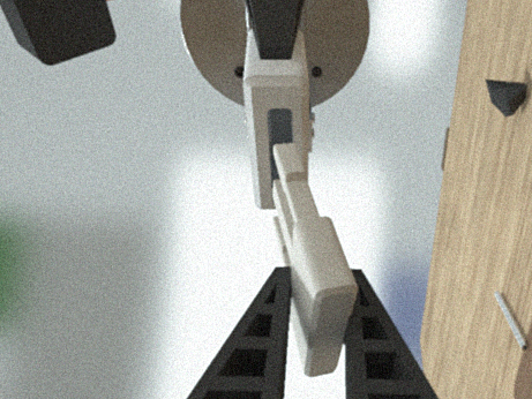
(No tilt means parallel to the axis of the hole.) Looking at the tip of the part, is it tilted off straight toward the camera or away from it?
Toward
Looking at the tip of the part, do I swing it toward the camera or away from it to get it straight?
Away
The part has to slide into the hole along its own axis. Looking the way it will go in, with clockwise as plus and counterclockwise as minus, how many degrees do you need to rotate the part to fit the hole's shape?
-3°
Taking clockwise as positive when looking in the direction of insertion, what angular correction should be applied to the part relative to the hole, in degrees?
-3°
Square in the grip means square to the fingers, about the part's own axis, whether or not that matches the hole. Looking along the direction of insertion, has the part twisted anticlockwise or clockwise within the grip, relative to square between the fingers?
clockwise
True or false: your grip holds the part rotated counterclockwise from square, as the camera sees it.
False
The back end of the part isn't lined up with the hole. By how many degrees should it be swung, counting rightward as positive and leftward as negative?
-11°
